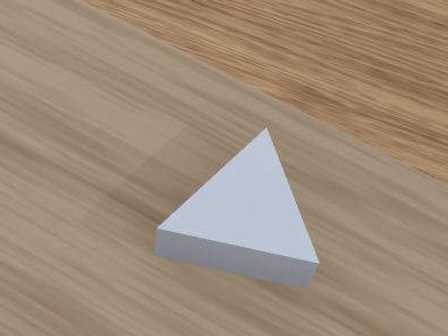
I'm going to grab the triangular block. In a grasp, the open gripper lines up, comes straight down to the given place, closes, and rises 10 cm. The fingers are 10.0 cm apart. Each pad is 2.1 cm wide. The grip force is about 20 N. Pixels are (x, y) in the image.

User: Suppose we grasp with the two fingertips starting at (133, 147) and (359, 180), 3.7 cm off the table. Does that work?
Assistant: No.
